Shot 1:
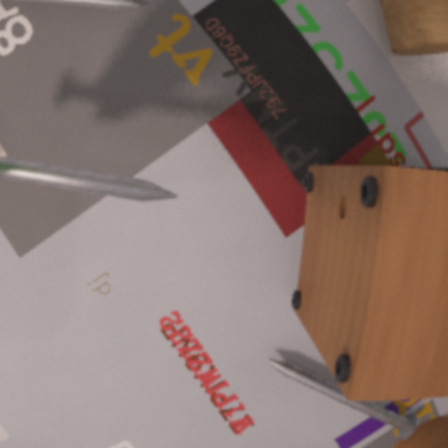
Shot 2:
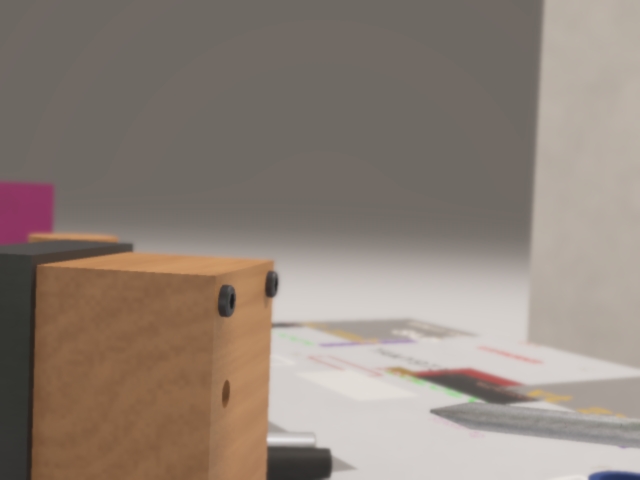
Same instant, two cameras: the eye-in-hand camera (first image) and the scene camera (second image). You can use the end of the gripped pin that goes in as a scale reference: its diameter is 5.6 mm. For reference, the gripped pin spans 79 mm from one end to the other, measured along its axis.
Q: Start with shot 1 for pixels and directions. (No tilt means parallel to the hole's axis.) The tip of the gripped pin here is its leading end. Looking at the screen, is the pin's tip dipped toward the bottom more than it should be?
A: Yes
